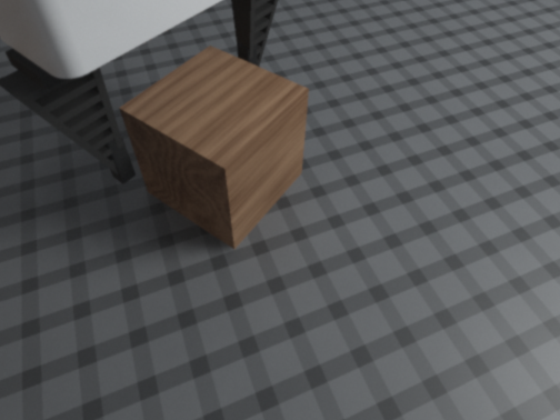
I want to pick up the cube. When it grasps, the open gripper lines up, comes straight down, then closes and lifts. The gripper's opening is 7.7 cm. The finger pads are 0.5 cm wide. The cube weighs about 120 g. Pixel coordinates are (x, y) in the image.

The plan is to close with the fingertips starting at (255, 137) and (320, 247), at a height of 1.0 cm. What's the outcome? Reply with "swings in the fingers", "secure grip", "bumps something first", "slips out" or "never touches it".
bumps something first
